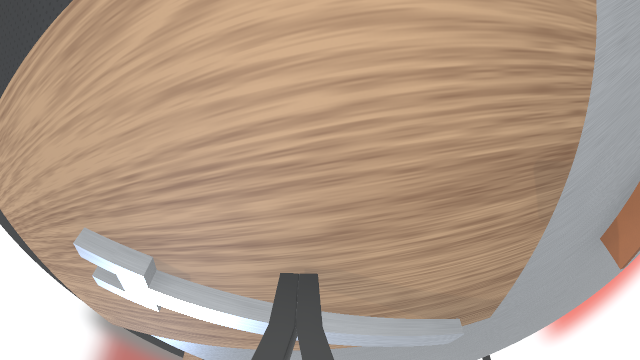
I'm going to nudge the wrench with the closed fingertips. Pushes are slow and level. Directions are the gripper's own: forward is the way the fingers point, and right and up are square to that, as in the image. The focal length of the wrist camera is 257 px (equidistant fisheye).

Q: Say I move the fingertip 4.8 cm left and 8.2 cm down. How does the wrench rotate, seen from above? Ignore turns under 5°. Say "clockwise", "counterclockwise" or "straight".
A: counterclockwise
